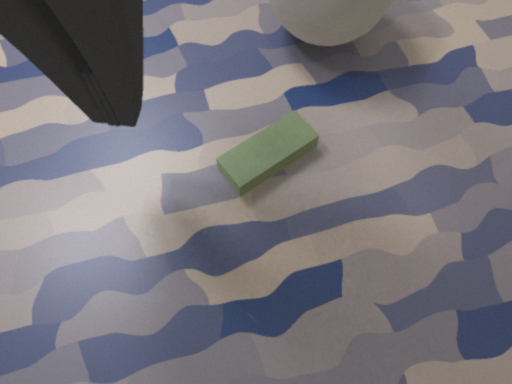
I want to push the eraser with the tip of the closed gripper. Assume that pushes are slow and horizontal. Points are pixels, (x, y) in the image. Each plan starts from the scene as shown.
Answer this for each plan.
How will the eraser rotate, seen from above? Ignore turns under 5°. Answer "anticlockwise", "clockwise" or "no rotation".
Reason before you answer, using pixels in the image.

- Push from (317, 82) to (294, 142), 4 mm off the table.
Center of mass: (268, 152)
Looking along the push, its line passes 11 mm left of the center of mass.
Pushing on the left turns it clockwise.
Answer: clockwise

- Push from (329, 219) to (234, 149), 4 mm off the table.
Center of mass: (268, 152)
Looking along the push, its line passes 10 mm left of the center of mass.
Pushing on the left turns it clockwise.
Answer: clockwise

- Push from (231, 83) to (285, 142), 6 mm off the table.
Center of mass: (268, 152)
Looking along the push, its line passes 11 mm left of the center of mass.
Pushing on the left turns it clockwise.
Answer: clockwise
